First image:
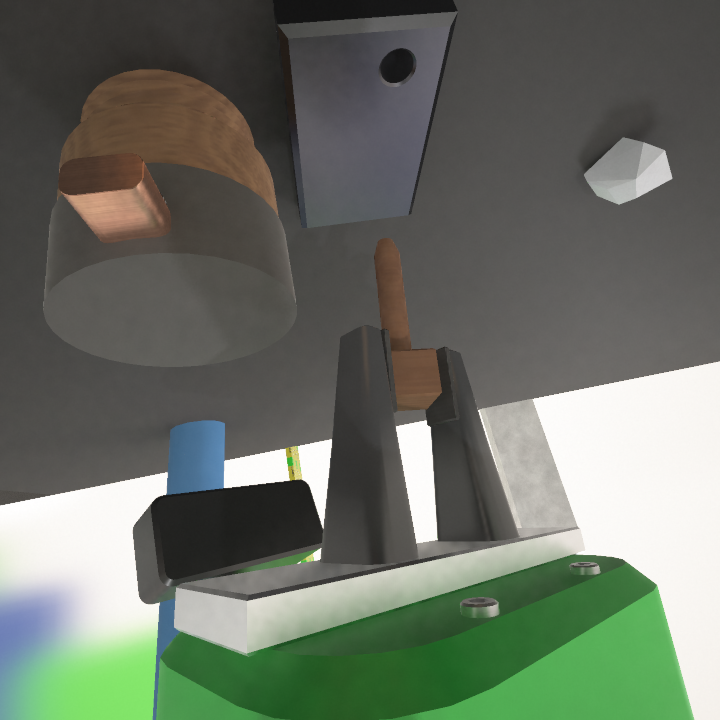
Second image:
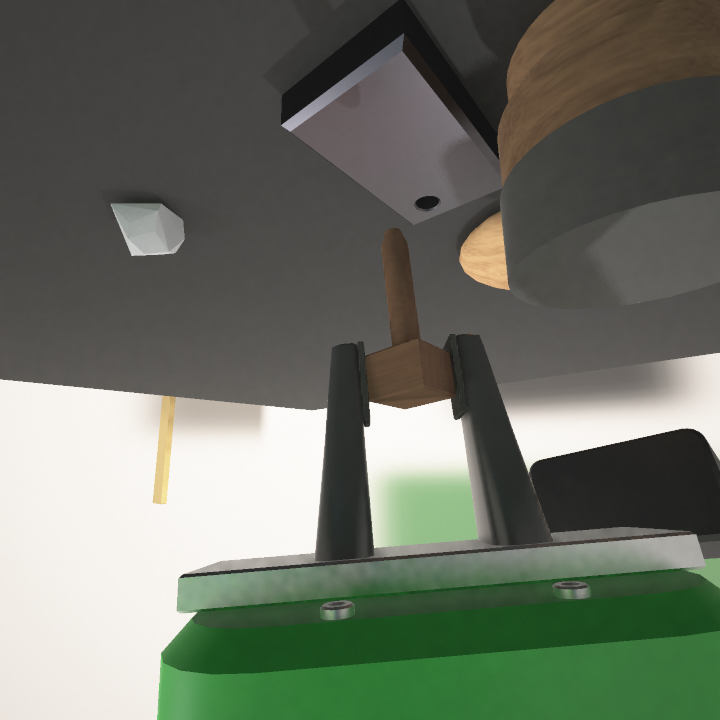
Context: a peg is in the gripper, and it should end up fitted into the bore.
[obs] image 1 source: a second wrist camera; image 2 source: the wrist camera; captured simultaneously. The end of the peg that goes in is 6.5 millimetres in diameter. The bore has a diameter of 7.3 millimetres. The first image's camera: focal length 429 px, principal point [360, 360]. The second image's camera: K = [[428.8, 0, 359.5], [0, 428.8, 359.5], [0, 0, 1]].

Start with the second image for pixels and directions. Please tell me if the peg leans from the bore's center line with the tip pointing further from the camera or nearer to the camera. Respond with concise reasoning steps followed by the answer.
If it were straight, the peg would be seen about 60° from end-on
It's seen about 55° from end-on
Its back end leans 60 - 55 = 5° nearer to the camera, so its tip points further from the camera
Answer: further

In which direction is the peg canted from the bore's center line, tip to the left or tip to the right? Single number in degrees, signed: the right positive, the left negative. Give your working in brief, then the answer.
Tip at [392, 232]
30 mm back along its center line: [406, 346]
If it were straight, that would be at [397, 350]
The difference has a component of 10.4 px to the right
At about 4.43 px/mm, that's 10.4 / 4.43 = 2.3 mm
Its back end leans asin(2.3 / 30) = 4° that way, so its tip points to the left
Answer: -4

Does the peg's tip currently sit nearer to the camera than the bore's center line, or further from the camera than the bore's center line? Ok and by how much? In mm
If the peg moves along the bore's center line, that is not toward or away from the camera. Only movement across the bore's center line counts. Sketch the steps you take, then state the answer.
The second image: tip at [392, 232], bore at [427, 203]
The first image: tip at [385, 242], bore at [397, 68]
Let g be the gap along the axis, d the offset away from the second image's camera, and s the offset to the right in the second image
s ≈ -9.9 mm
In the second image it looks 5.7 mm out along the axis: 0.84 g + 0.54 d + 0.02 s = 5.7
In the first image it looks 32.9 mm out along the axis: 0.61 g - 0.44 d - 0.66 s = 32.9
Solving: g = 24.1 mm, d = -26.5 mm
Answer: nearer, 26.5 mm
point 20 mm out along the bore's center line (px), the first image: [420, 135]
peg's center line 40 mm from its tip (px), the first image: [402, 394]
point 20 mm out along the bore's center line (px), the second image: [430, 262]
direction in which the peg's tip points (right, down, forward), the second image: [-0.08, -0.94, 0.33]
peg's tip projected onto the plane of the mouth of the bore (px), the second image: [389, 148]
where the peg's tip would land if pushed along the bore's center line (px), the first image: [366, 170]
